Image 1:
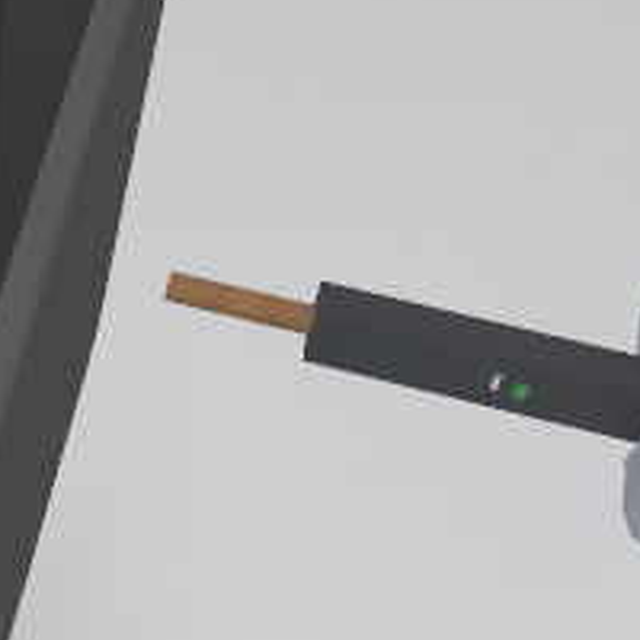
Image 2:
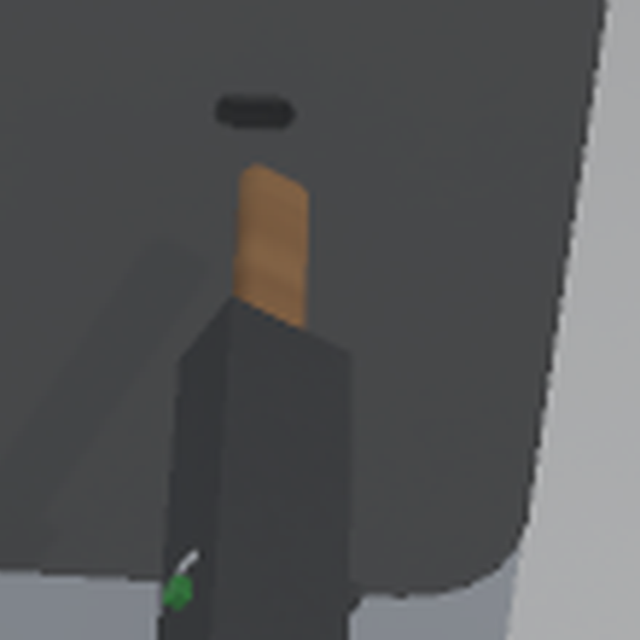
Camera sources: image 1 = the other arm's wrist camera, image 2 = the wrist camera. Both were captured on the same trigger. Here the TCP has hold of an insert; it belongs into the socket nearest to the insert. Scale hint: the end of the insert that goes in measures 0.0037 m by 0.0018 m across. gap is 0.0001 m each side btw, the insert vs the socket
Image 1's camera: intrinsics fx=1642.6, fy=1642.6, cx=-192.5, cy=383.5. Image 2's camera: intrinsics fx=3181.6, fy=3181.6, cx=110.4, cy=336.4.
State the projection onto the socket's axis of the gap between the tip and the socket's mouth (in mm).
6.1
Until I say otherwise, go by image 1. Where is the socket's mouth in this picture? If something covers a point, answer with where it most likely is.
[95, 279]
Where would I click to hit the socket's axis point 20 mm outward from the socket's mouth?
[325, 335]
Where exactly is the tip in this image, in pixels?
[167, 285]
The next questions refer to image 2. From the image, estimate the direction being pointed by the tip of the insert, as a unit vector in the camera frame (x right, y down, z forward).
[0.07, -0.65, 0.76]
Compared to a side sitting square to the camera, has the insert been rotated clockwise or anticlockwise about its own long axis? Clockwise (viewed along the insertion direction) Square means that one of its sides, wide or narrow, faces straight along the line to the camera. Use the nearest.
clockwise
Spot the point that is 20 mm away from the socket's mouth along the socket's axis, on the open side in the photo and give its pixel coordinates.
[239, 377]
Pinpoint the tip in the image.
[274, 187]
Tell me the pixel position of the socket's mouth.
[254, 113]
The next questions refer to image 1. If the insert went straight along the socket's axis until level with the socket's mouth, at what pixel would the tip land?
[98, 268]
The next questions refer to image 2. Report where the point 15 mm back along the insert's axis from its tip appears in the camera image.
[264, 393]
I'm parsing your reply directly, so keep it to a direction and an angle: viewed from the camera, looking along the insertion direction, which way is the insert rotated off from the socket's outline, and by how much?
clockwise 29°
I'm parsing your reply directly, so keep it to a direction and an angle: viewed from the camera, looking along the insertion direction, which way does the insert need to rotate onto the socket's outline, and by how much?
counterclockwise 29°
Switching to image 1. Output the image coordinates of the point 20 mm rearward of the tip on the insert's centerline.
[400, 341]
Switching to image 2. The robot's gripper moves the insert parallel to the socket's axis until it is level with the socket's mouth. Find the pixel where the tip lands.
[277, 113]
